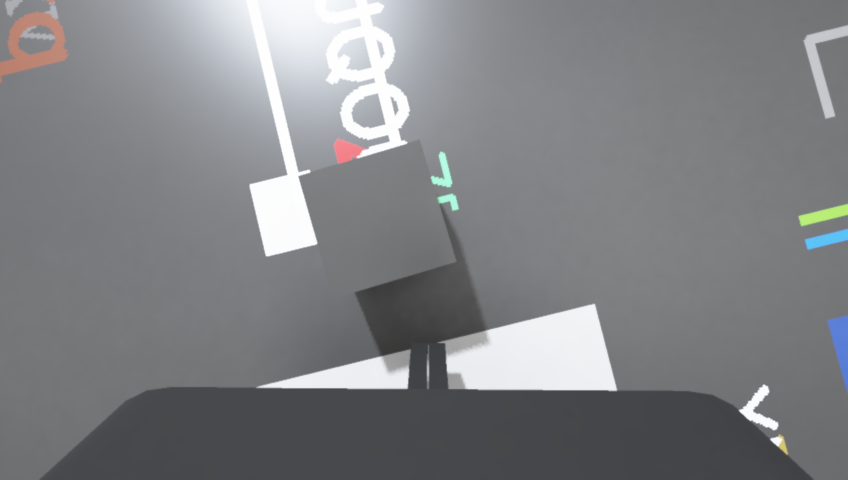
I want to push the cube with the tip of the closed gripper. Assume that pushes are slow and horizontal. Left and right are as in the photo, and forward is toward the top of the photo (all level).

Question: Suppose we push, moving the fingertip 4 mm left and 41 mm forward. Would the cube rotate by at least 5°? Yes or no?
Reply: Yes
